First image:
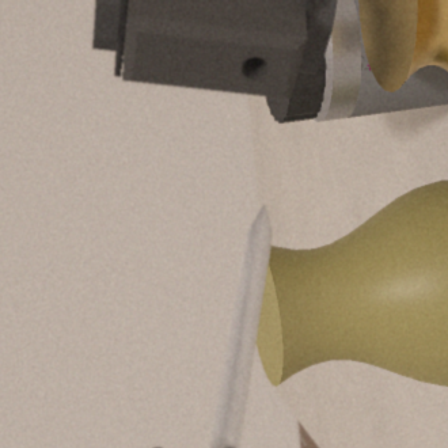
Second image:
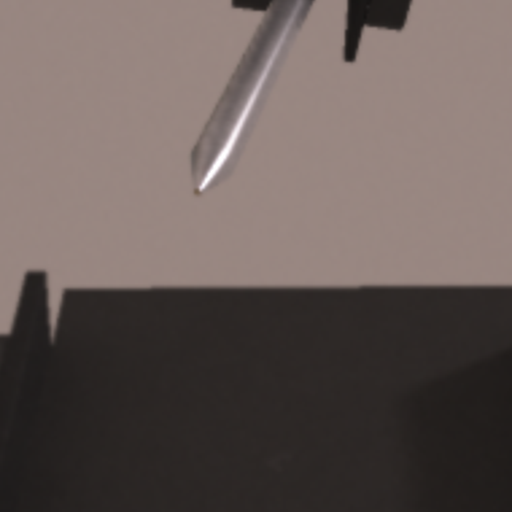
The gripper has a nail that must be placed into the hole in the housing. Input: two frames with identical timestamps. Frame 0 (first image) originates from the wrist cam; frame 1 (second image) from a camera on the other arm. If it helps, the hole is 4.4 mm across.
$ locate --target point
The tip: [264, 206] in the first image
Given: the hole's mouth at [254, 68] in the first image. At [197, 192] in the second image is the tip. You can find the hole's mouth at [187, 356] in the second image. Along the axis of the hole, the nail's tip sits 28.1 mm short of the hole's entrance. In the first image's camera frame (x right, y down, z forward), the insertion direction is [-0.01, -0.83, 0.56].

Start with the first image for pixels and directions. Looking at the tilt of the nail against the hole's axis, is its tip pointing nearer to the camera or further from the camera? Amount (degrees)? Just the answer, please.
further, 1.1 deg
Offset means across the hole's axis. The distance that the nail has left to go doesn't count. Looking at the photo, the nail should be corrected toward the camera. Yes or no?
Yes
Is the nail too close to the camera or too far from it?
Too far
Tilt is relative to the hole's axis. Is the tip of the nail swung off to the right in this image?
Yes.
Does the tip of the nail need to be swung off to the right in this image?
No.
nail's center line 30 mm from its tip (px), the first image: [237, 372]
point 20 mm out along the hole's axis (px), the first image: [260, 156]
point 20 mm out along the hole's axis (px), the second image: [201, 215]
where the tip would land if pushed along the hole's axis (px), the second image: [177, 385]
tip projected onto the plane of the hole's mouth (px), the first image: [256, 79]
